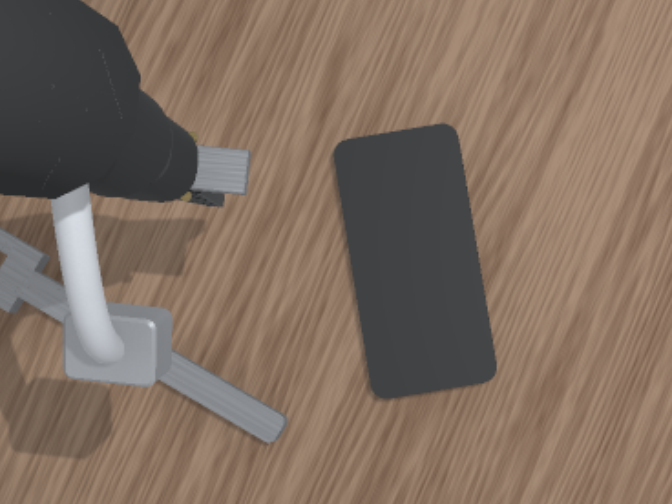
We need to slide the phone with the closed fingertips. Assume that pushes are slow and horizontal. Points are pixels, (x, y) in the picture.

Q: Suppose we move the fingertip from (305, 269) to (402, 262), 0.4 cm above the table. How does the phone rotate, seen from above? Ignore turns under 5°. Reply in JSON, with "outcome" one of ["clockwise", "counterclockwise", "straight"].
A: {"outcome": "straight"}
